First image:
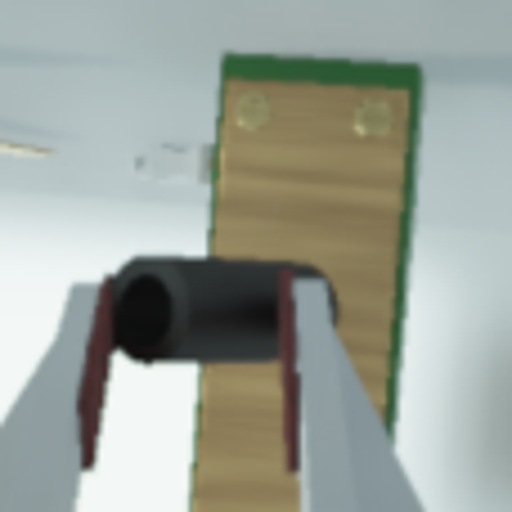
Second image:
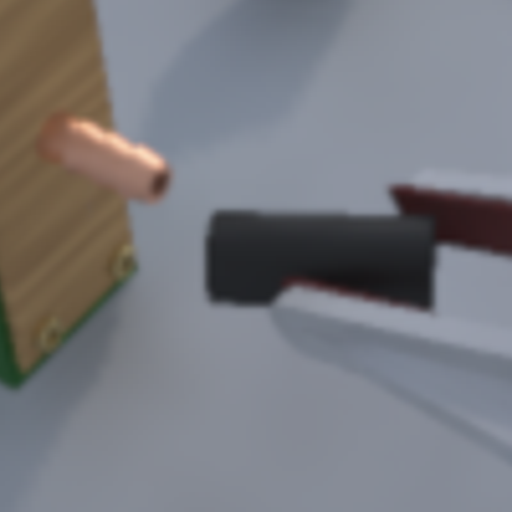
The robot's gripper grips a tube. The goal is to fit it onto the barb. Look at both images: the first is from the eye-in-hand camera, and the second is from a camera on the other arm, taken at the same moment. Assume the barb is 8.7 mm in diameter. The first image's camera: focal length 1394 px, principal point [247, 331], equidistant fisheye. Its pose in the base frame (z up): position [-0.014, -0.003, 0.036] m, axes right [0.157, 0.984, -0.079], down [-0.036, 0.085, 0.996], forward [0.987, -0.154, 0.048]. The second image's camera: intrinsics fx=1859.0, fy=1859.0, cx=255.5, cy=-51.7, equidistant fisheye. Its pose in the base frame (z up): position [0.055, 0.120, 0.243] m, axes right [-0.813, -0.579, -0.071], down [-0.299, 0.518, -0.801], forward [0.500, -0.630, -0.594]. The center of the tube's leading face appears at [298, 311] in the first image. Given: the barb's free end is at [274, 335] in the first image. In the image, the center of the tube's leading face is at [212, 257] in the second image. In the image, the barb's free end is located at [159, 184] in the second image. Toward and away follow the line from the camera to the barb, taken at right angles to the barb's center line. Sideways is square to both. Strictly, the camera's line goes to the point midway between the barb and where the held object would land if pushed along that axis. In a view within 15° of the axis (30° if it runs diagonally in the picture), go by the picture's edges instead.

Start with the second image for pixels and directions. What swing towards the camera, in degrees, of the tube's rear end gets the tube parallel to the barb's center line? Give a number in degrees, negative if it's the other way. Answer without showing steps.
17
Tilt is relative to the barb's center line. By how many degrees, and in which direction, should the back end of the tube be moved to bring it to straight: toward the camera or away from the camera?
17°, toward the camera
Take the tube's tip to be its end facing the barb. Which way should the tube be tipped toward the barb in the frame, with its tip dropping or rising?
rising
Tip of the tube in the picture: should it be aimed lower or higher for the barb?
higher
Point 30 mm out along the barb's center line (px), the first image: [242, 344]
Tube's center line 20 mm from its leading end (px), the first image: [211, 310]
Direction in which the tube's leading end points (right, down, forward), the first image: [0.60, 0.00, 0.80]
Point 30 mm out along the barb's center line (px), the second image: [321, 258]
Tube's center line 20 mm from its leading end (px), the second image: [345, 261]
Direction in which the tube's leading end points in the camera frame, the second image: [-0.99, -0.01, 0.15]
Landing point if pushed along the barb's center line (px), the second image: [142, 224]
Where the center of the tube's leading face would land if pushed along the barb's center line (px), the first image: [308, 309]
